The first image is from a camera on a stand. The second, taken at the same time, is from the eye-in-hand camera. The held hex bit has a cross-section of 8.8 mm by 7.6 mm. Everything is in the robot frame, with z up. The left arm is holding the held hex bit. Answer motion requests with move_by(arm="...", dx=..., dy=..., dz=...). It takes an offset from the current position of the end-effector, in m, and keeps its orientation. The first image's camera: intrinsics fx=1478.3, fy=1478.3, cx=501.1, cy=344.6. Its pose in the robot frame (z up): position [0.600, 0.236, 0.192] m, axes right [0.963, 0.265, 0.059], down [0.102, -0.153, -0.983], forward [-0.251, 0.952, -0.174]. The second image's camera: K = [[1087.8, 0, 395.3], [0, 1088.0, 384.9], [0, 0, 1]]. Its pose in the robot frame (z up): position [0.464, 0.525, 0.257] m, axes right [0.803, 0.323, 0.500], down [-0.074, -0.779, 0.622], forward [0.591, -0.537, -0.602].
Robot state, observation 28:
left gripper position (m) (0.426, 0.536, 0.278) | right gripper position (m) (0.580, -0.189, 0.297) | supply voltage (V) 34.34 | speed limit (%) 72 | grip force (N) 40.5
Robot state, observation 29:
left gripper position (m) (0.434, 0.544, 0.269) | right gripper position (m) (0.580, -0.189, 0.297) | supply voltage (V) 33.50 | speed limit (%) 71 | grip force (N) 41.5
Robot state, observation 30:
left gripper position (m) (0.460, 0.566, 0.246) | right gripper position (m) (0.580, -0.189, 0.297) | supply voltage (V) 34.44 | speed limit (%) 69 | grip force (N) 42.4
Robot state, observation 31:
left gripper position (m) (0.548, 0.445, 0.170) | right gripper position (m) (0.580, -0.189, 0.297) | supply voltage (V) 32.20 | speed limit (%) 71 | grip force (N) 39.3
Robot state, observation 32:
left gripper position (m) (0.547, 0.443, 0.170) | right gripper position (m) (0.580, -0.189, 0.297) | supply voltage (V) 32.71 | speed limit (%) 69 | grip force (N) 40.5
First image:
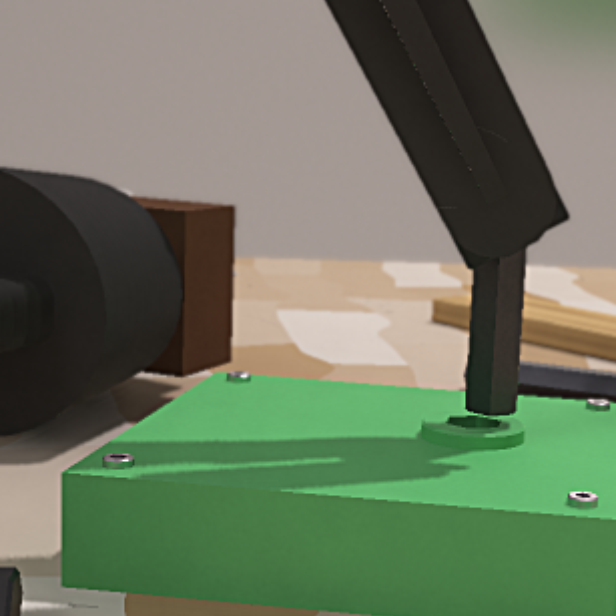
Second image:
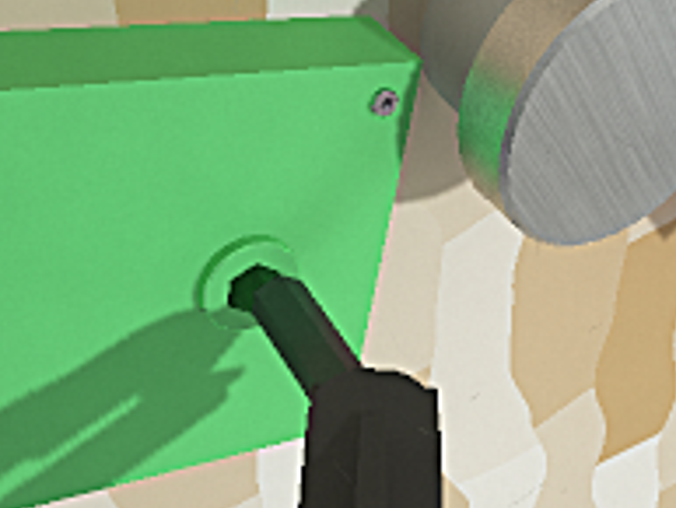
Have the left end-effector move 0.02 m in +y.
move_by(arm="left", dx=0.000, dy=0.020, dz=0.000)
